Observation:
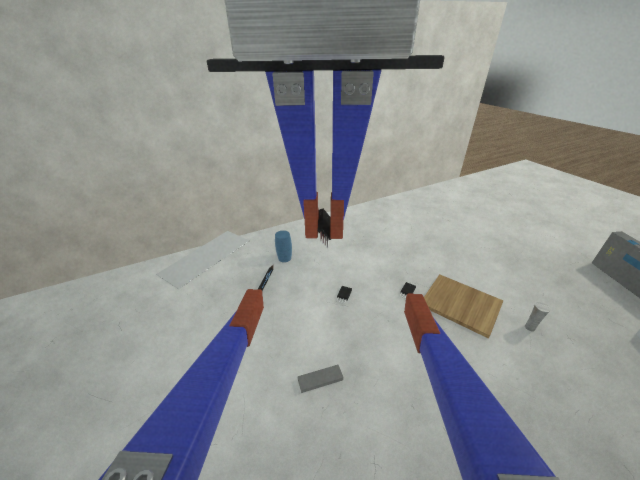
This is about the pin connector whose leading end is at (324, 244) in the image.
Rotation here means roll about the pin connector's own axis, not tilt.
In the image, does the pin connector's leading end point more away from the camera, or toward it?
Toward

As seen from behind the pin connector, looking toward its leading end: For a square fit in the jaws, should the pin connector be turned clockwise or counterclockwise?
Counterclockwise

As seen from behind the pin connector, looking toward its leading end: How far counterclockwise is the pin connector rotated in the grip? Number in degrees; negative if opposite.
-27

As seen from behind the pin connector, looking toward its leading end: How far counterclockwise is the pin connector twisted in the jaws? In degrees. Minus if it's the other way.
-27

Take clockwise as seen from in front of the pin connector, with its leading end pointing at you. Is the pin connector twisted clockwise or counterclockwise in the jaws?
Counterclockwise
